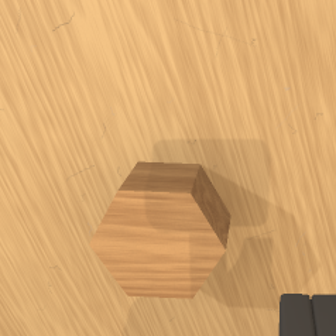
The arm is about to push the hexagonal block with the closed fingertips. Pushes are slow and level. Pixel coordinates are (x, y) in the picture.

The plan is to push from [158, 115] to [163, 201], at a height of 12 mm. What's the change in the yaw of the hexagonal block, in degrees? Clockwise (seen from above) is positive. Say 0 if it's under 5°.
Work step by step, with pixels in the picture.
In the picture, it goes mostly down.
The center of mass is at [164, 228]. Projected to the push's height, it's at [166, 223].
The push's line passes through the center of mass.
Pushing down, through the center of mass, slides it with almost no turn.
Answer: 0
